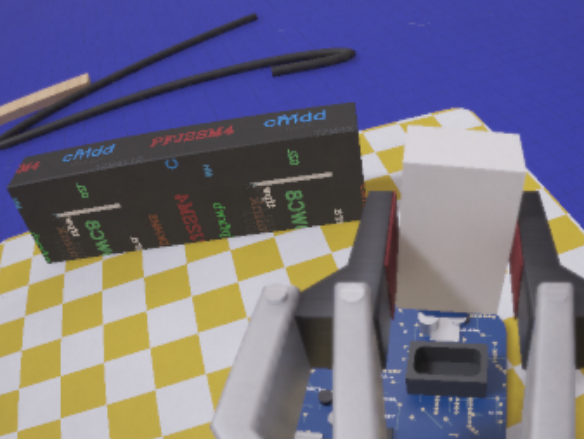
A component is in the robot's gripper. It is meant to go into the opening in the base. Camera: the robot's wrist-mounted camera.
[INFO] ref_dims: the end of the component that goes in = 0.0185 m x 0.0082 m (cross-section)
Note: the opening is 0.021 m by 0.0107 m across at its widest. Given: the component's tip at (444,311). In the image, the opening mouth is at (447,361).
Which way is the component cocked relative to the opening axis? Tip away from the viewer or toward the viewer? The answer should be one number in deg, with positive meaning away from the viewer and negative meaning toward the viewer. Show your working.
Tip at (444,311)
50 mm back along its center line: (464,148)
If it were straight, that would be at (441,155)
The difference has a component of 8.4 px away from the viewer
At about 2.68 px/mm, that's 8.4 / 2.68 = 3.1 mm
Its back end leans asin(3.1 / 50) = 4° that way, so its tip points toward the viewer
So: -4
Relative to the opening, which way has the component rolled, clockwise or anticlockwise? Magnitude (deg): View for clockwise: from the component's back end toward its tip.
anticlockwise, 3°
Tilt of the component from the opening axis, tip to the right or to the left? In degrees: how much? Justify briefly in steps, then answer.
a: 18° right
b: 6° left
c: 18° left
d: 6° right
Tip at (444,311)
50 mm back along its center line: (464,148)
If it were straight, that would be at (441,155)
The difference has a component of 23.2 px to the right
At about 4.73 px/mm, that's 23.2 / 4.73 = 4.9 mm
Its back end leans asin(4.9 / 50) = 6° that way, so its tip points to the left
So: b
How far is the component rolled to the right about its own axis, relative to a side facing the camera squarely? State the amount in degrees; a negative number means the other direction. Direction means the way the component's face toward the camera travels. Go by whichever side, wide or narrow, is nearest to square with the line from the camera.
5
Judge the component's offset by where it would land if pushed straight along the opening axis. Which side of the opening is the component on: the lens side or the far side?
the lens side
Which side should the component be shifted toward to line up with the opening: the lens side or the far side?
the far side
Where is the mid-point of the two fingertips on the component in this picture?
(454,219)
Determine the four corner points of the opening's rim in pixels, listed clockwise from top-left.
(415,345), (481,348), (480,376), (412,373)
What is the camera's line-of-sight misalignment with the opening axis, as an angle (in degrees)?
35°
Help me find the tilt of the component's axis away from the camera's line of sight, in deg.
44°
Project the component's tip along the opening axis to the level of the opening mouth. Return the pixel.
(445,376)
